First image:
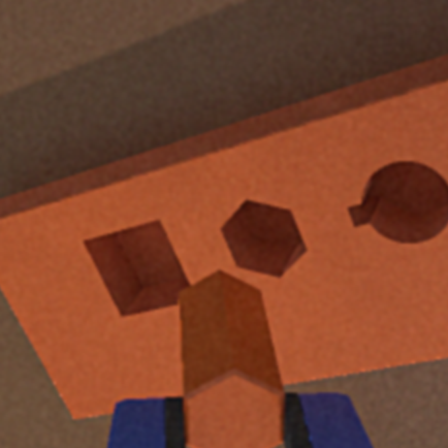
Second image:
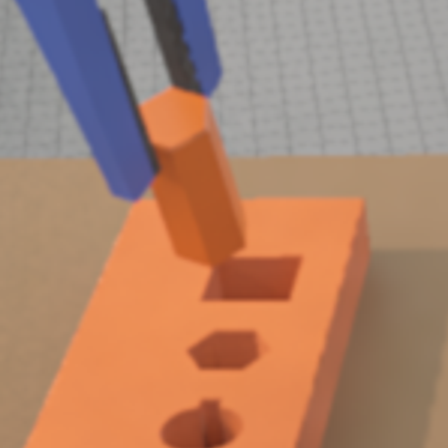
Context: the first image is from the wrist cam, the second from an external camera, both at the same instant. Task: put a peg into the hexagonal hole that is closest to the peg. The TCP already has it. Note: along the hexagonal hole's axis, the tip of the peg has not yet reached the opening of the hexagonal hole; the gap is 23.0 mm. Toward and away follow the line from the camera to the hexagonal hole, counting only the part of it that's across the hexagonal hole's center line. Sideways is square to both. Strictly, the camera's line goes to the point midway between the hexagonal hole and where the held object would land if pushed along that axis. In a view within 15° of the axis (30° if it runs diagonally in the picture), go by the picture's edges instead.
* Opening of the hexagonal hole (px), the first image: (263, 239)
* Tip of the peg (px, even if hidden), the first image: (219, 311)
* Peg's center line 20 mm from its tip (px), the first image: (228, 374)
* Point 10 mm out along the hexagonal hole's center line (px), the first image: (246, 268)
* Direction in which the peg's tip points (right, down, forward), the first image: [-0.01, -0.45, 0.89]
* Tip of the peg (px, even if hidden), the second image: (211, 238)
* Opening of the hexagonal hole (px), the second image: (228, 350)
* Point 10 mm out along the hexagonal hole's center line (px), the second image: (221, 302)
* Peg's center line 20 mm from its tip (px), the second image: (186, 165)
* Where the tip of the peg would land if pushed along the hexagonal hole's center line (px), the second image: (227, 349)
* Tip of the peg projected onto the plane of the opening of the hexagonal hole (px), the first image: (261, 240)
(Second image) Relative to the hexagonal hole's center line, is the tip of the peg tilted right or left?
Right
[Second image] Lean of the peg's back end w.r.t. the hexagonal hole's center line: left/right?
Left
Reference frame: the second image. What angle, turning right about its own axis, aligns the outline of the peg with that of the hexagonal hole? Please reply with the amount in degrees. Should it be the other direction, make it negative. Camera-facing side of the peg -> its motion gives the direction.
+23
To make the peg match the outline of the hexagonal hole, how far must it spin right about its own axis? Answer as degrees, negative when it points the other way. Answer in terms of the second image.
+23
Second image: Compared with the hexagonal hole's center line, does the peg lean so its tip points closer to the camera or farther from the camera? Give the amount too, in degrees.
22° farther
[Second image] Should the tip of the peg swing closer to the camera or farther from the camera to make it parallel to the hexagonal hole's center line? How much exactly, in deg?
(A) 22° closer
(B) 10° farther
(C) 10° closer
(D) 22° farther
A
